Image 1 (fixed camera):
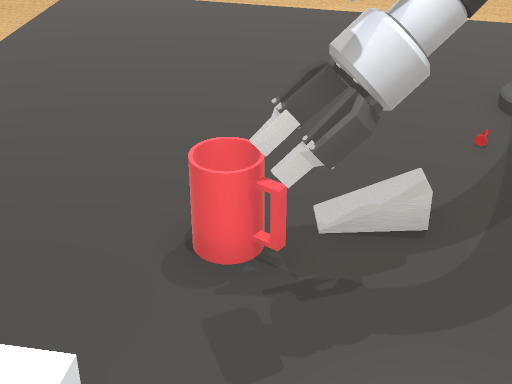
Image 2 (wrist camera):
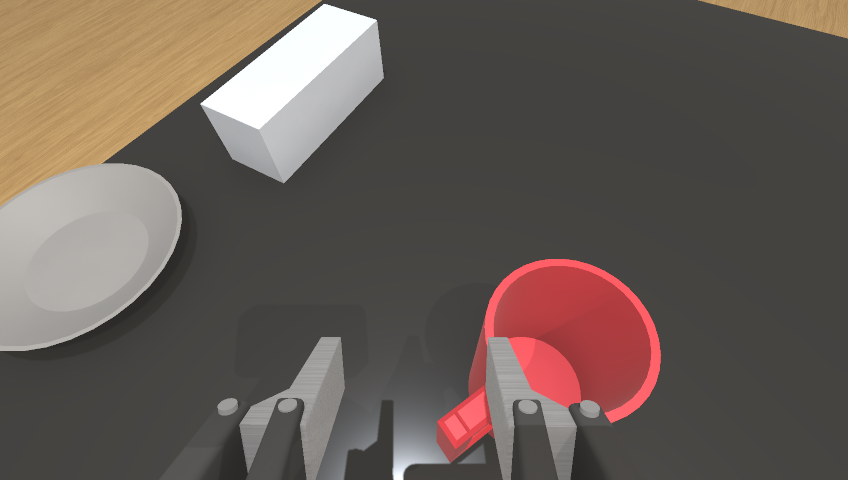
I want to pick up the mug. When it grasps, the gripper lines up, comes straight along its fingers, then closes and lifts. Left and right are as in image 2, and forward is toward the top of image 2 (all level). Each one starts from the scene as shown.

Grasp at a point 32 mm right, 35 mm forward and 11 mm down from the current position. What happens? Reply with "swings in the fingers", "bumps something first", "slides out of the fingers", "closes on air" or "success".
closes on air

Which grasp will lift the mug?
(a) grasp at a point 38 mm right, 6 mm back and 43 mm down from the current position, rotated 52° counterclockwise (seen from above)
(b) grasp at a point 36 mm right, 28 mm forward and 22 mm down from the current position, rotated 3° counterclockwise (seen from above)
(b)

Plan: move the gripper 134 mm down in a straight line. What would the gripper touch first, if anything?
The mug

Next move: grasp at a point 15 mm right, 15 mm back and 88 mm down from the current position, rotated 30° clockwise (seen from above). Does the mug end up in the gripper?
Yes.

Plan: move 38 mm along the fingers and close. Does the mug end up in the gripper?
No

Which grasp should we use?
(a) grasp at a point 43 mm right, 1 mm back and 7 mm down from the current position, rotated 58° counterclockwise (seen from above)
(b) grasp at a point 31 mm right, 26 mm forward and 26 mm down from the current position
(b)

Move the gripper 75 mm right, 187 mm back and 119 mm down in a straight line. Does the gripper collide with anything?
Yes.

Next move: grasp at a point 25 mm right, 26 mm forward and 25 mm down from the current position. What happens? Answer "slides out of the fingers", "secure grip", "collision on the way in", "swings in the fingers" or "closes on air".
secure grip
